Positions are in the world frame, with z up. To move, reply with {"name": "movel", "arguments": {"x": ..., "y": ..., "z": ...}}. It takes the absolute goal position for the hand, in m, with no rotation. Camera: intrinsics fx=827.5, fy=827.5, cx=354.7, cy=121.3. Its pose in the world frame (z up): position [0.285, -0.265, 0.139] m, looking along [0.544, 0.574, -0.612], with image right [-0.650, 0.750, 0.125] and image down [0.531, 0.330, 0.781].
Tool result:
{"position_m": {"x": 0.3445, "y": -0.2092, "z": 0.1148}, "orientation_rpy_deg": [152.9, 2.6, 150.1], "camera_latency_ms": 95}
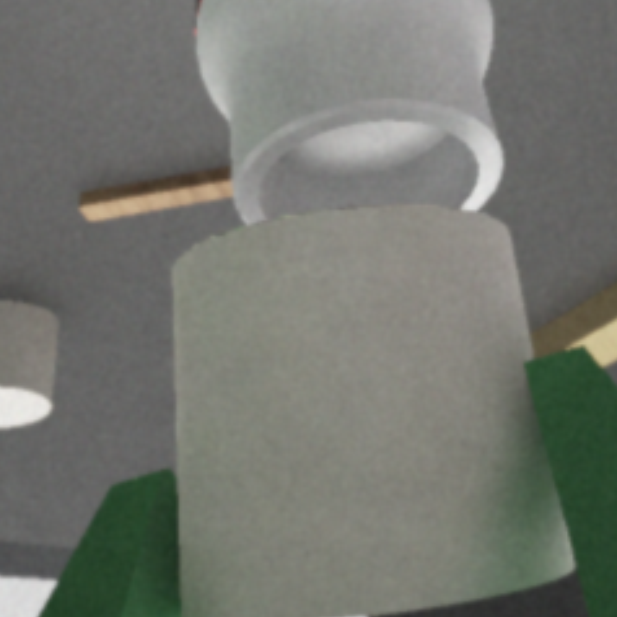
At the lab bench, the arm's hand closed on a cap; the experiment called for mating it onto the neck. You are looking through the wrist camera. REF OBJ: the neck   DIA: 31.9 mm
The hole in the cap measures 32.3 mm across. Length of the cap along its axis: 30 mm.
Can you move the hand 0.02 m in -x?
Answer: {"name": "movel", "arguments": {"x": 0.3245, "y": -0.2092, "z": 0.1148}}
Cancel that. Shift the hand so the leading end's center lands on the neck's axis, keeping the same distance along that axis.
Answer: {"name": "movel", "arguments": {"x": 0.3450, "y": -0.2029, "z": 0.1148}}
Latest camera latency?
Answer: 95 ms
